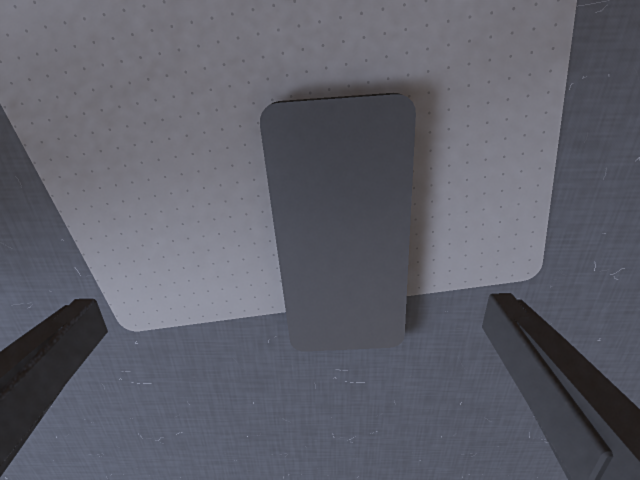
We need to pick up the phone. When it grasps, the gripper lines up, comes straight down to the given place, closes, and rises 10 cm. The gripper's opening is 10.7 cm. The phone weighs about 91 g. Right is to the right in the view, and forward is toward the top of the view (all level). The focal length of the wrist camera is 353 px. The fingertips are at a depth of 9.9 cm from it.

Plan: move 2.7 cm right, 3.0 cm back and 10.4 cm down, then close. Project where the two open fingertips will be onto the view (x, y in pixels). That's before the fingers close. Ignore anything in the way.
(262, 242) and (447, 239)

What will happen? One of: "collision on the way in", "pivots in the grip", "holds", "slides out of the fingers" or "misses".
holds

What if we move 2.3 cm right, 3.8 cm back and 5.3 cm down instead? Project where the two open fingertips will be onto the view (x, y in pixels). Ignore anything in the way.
(239, 307) and (470, 304)
